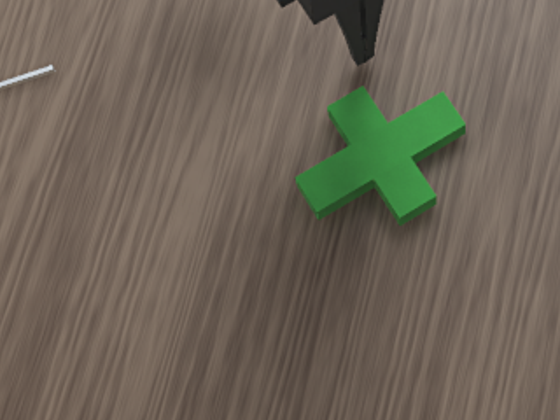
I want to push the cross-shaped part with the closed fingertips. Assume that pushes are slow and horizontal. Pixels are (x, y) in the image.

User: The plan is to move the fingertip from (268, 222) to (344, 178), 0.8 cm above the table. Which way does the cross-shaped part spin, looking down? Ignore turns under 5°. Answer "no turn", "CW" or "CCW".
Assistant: no turn

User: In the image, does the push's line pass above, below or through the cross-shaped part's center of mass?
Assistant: Through it

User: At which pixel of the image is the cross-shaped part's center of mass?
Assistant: (381, 155)

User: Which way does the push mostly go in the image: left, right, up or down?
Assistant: right
